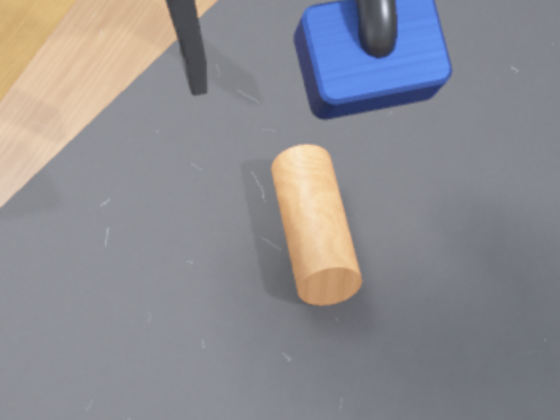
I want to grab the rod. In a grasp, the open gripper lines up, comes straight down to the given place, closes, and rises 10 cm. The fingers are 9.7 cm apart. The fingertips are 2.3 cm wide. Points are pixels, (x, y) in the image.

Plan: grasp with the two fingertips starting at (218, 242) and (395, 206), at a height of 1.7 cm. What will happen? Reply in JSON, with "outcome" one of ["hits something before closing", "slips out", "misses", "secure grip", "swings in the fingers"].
{"outcome": "secure grip"}
